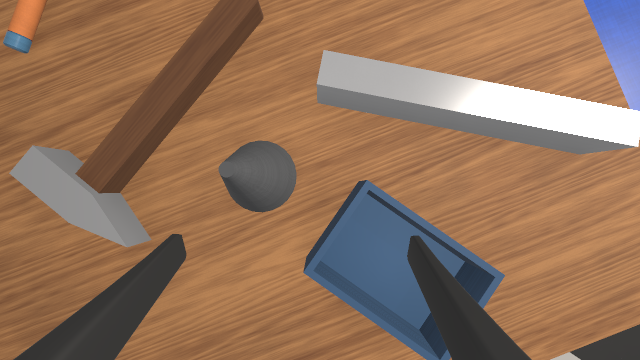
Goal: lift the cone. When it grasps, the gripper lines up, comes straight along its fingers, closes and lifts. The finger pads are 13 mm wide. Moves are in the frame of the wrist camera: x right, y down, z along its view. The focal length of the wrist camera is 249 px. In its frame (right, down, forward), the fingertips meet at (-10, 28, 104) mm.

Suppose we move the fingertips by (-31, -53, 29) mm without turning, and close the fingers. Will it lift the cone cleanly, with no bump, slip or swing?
No

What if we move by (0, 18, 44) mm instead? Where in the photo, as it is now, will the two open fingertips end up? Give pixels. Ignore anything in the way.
(224, 254) and (382, 256)

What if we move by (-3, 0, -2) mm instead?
(174, 246) and (403, 247)

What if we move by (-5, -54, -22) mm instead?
(133, 98) and (419, 100)

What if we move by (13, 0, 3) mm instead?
(219, 242) and (437, 244)
